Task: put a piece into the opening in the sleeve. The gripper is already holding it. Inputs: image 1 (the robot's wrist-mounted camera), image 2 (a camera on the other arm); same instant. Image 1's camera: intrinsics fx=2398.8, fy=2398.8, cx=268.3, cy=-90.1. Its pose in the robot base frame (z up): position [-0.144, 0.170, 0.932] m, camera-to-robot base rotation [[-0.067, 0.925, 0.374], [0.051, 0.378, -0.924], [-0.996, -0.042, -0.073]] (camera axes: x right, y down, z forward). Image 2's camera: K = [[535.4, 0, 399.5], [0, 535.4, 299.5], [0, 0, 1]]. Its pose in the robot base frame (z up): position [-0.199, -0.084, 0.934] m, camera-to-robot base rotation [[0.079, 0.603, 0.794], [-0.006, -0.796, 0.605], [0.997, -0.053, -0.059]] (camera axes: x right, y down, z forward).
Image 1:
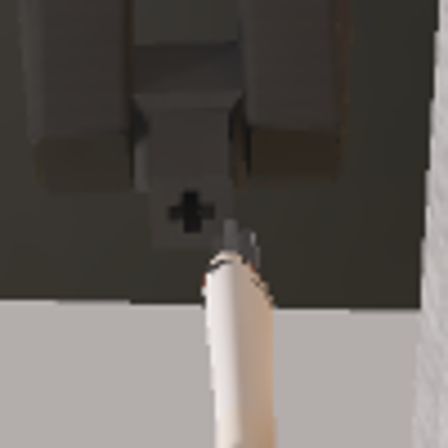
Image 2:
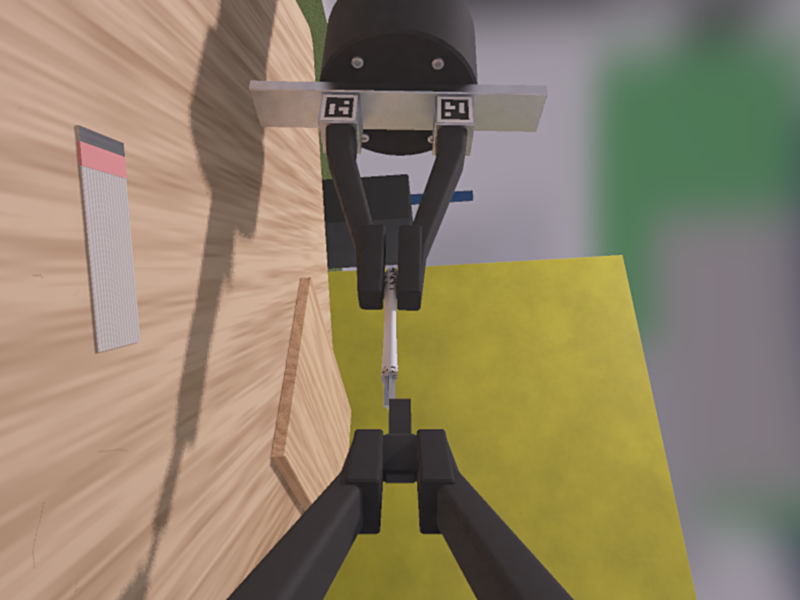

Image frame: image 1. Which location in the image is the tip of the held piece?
[233, 236]
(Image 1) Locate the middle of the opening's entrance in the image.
[191, 212]
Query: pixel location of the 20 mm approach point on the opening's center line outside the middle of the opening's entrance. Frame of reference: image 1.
[195, 341]
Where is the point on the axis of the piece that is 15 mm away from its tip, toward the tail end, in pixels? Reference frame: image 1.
[239, 332]
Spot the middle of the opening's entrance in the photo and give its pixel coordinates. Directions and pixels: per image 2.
[399, 403]
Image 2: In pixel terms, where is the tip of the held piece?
[389, 406]
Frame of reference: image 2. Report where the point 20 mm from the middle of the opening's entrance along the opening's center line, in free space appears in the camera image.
[399, 349]
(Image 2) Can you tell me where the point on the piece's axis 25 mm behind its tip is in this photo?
[389, 340]
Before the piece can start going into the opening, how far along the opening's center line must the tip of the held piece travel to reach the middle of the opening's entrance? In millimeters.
0 mm
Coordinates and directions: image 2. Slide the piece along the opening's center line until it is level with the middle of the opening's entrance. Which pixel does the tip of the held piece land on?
[389, 407]
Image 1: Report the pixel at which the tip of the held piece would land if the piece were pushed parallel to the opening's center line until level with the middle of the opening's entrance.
[233, 235]
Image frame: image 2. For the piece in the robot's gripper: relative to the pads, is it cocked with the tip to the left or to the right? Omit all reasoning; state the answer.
right
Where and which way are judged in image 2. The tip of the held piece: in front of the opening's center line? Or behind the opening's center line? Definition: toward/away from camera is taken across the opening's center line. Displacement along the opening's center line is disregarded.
behind
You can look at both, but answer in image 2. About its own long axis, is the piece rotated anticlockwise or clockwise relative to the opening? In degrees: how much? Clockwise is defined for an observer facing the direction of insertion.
Hard to tell from this view: somewhere between 11° clockwise and 18° anticlockwise. I'd look again from closer, or from another side.
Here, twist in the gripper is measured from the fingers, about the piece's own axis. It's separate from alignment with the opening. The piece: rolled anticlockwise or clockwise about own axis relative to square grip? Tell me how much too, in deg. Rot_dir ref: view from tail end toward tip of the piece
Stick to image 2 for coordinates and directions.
Unclear from this view: probably between 4° anticlockwise and 33° anticlockwise. A closer look or another angle would help.
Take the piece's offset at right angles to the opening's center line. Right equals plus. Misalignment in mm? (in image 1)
3 mm
